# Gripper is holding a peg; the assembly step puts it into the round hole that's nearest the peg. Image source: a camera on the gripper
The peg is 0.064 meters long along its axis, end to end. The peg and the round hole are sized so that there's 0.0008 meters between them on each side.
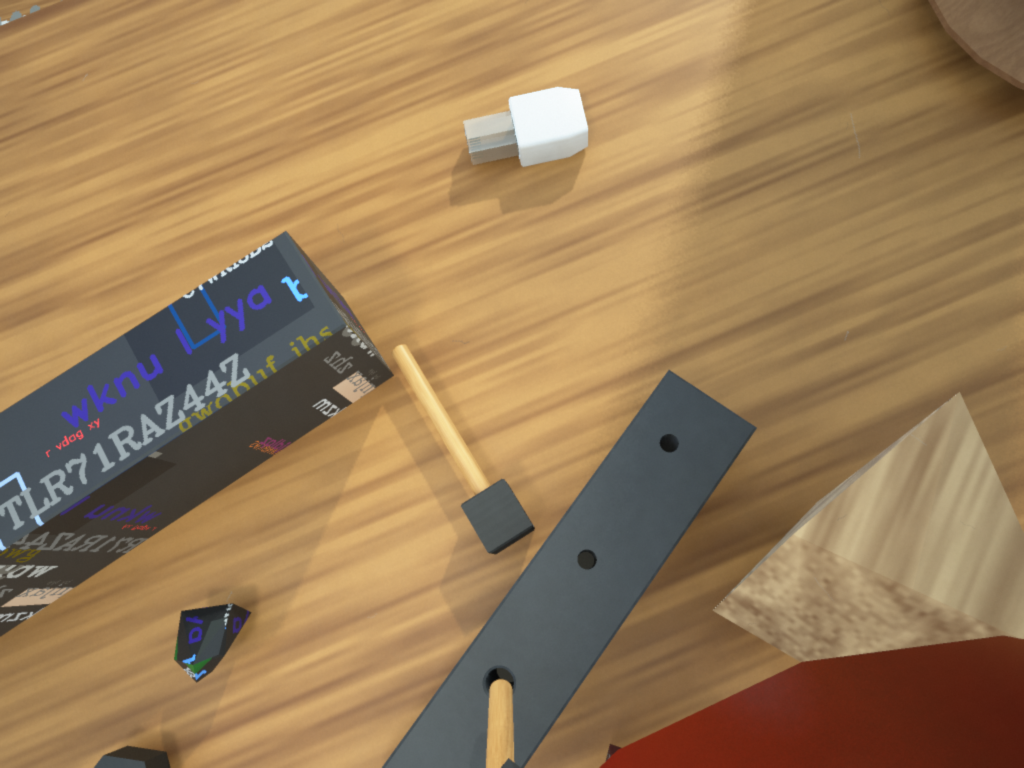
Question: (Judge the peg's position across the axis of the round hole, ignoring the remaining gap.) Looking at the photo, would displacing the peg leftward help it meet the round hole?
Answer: Yes
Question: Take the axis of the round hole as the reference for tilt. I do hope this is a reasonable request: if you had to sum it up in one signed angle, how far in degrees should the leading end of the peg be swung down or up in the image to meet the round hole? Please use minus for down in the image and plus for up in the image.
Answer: -14°
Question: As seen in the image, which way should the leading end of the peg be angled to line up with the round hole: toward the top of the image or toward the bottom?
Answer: bottom
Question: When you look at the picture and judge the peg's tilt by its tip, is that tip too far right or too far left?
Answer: The tip is too far left.
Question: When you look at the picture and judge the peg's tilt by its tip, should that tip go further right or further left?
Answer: The tip should go further right.
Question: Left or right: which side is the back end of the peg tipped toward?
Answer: Right
